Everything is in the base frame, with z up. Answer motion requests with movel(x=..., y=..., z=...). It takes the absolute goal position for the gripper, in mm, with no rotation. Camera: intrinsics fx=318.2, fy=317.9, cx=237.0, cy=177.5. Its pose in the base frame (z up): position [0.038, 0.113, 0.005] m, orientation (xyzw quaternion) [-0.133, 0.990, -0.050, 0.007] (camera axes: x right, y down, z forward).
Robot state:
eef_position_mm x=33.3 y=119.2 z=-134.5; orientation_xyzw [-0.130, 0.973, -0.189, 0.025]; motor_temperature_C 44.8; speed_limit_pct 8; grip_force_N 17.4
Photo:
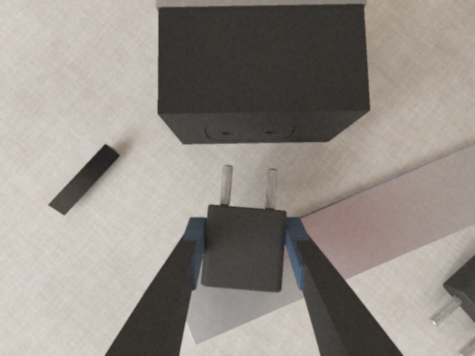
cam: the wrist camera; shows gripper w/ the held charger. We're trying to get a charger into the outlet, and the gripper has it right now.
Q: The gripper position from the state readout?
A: x=33.3 y=119.2 z=-134.5

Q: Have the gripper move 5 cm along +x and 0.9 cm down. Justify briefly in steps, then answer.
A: Now at x=33.3 y=119.2 z=-134.5
Move by x=50.0 y=0.0 z=-9.0
x: 33.3 + 50.0 = 83.3
y: 119.2 + 0.0 = 119.2
z: -134.5 - 9.0 = -143.5
So: movel(x=83.3, y=119.2, z=-143.5)
